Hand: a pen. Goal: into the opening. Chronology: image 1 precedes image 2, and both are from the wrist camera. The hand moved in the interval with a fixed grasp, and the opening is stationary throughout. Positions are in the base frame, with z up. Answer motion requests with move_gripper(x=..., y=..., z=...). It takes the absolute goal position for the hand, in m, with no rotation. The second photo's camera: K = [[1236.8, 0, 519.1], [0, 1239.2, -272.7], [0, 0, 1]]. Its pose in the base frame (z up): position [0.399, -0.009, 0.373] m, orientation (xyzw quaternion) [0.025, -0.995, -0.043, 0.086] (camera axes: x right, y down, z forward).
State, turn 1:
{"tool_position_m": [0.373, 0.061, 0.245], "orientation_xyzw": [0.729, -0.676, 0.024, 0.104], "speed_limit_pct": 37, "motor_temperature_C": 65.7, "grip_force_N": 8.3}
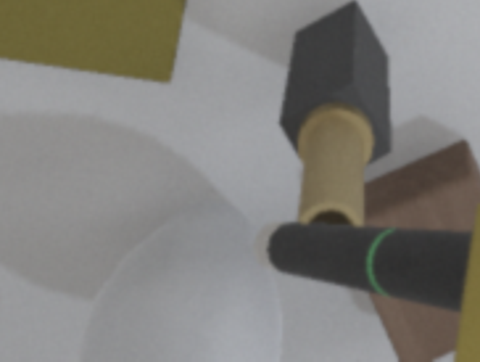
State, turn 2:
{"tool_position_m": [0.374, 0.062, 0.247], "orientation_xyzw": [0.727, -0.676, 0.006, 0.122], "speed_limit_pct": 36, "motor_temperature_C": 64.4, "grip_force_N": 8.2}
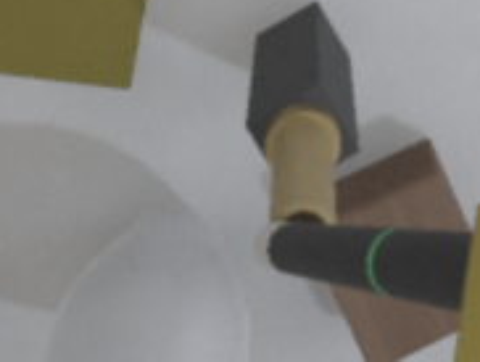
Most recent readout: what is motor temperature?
64.4 C

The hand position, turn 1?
[0.373, 0.061, 0.245]
